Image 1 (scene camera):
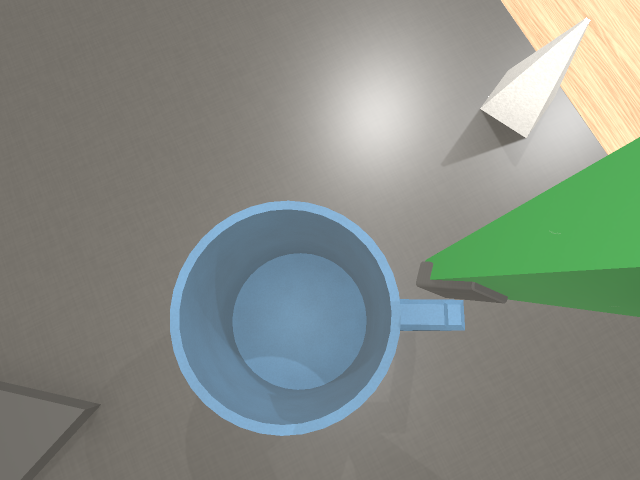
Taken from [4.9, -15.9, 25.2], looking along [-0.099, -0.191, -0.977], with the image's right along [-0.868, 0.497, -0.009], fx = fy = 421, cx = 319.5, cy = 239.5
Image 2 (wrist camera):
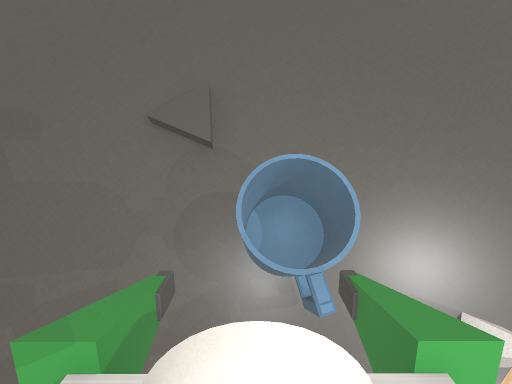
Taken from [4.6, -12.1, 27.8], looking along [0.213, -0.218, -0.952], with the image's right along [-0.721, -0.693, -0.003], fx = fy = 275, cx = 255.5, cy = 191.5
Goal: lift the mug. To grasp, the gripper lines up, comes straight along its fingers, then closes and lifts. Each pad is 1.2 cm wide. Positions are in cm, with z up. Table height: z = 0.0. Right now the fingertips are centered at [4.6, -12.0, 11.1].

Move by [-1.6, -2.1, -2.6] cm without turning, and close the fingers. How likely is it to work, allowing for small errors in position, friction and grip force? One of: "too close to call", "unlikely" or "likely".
too close to call

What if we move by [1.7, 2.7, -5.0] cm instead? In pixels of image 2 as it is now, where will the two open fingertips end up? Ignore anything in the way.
[150, 292] and [278, 292]

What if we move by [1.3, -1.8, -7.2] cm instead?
[204, 254] and [316, 254]

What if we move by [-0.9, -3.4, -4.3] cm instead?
[233, 256] and [360, 255]

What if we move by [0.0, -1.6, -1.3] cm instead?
[199, 263] and [348, 262]

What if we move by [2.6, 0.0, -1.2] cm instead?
[153, 252] and [301, 251]

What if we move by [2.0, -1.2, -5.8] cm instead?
[190, 252] and [308, 252]

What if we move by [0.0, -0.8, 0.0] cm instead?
[185, 271] and [347, 271]

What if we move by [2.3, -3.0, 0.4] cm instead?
[185, 217] and [342, 216]
